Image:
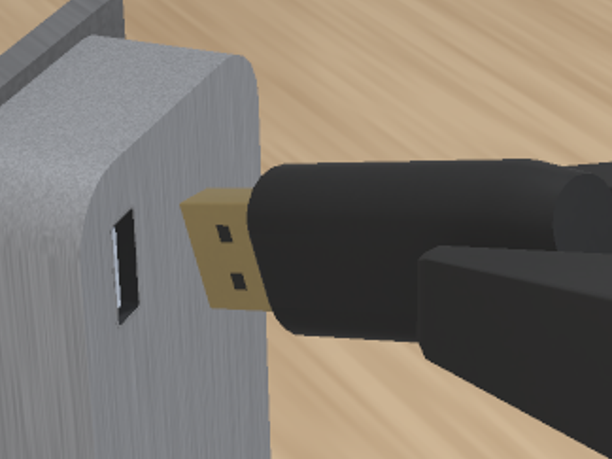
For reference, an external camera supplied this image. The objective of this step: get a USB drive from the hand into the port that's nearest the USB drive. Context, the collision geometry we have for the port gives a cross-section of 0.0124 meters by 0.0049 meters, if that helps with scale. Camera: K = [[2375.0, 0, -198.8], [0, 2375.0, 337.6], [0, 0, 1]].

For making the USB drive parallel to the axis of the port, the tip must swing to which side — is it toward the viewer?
Yes

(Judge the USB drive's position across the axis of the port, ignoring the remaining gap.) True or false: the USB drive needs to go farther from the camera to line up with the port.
True

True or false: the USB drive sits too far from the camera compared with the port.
False

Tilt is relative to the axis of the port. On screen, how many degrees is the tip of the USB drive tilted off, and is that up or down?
6°, down

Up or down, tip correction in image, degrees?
Up 6°

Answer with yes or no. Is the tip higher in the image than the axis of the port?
Yes

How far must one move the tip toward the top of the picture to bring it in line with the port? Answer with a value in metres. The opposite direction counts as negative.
-0.004

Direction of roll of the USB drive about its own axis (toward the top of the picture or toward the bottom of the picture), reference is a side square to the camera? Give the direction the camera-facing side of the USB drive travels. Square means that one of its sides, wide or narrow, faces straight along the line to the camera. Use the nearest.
Down

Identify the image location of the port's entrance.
x=125, y=267

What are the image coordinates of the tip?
x=208, y=248

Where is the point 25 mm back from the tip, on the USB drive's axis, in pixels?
x=388, y=252

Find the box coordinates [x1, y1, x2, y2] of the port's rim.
[111, 206, 139, 327]

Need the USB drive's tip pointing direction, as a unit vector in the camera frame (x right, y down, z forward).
[-0.55, -0.05, 0.83]

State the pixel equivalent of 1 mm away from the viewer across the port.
4.0

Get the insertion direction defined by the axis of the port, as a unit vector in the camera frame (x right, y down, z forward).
[-0.82, -0.19, 0.54]

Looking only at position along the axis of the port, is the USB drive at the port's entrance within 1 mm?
No

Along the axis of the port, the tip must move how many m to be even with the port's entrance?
0.011 m

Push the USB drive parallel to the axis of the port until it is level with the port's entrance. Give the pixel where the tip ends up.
x=118, y=231
